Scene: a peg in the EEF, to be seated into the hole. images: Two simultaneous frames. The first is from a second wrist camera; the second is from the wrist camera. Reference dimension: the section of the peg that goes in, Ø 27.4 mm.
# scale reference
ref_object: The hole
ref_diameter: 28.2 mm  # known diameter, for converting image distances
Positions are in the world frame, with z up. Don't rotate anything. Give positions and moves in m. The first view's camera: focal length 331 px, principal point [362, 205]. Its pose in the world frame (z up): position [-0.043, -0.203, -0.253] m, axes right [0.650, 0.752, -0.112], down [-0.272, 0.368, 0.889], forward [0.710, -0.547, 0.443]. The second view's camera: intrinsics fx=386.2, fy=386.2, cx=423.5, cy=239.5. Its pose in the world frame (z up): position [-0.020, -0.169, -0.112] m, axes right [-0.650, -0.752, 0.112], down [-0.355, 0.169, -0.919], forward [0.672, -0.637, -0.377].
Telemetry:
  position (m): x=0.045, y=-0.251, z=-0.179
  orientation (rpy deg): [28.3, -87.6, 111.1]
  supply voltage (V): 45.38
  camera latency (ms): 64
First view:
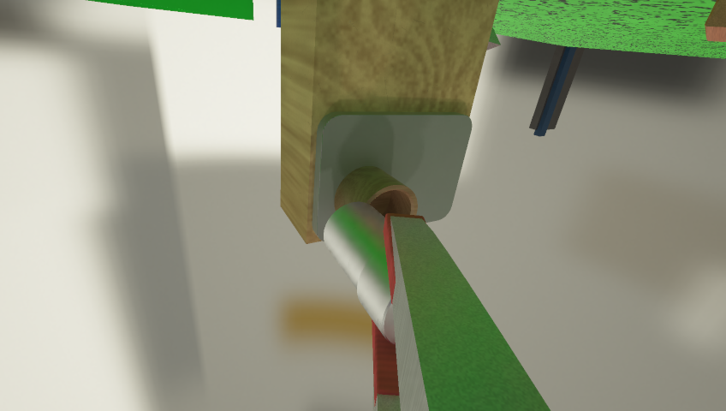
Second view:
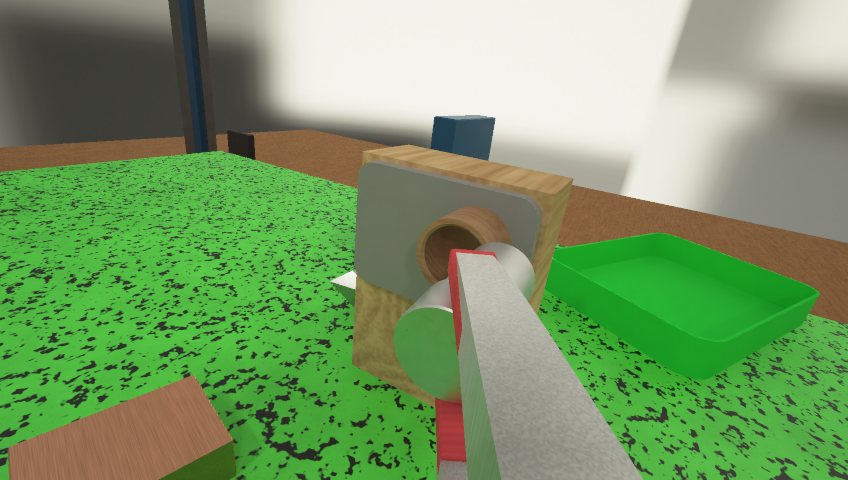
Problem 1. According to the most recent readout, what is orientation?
[28.3, -87.6, 111.1]
